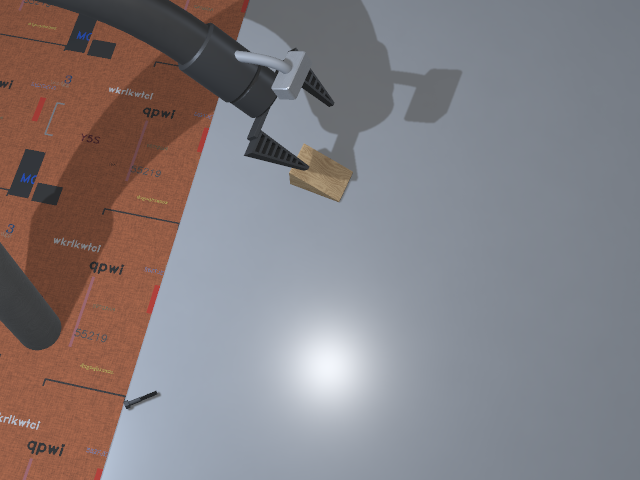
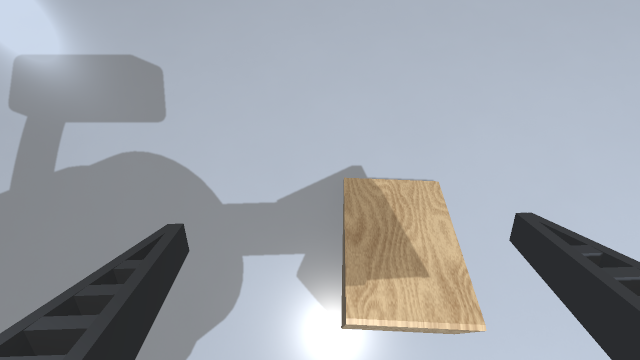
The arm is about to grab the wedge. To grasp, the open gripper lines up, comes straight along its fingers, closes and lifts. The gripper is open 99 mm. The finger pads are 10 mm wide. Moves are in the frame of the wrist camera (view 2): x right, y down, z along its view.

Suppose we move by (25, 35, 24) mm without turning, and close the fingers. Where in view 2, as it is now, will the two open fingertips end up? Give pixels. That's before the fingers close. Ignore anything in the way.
(278, 320) and (542, 310)

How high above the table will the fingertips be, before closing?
29 mm

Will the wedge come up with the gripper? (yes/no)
yes

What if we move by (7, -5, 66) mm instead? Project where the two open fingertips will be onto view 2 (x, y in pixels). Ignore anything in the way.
(253, 203) and (451, 197)

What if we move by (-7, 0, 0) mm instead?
(164, 237) and (490, 226)
